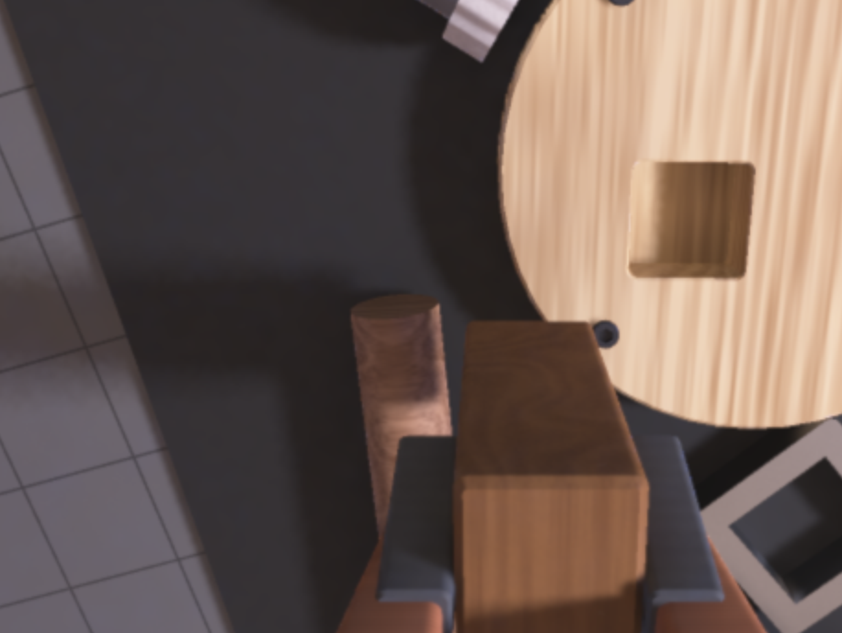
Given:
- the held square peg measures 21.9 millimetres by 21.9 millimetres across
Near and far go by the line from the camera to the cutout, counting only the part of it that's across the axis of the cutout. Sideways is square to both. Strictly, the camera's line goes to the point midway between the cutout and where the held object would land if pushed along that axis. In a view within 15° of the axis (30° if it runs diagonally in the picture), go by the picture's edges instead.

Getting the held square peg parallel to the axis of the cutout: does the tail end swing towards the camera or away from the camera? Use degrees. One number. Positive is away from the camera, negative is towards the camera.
0
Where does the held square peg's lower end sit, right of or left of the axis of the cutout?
Left
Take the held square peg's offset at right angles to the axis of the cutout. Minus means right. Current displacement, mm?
38.8 mm
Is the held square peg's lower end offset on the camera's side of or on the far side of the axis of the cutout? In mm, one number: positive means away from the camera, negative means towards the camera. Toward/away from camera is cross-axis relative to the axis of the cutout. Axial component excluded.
+8.4
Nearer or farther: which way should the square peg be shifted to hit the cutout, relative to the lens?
Nearer
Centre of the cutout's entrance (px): (689, 221)
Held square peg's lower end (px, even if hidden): (528, 378)
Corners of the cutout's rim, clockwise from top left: (634, 161), (753, 162), (743, 279), (628, 277)
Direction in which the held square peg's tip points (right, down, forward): [-0.01, -0.28, 0.96]
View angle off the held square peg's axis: 21 deg
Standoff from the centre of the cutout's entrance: 17.6 mm
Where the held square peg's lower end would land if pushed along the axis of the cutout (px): (524, 346)
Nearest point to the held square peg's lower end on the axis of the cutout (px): (711, 240)
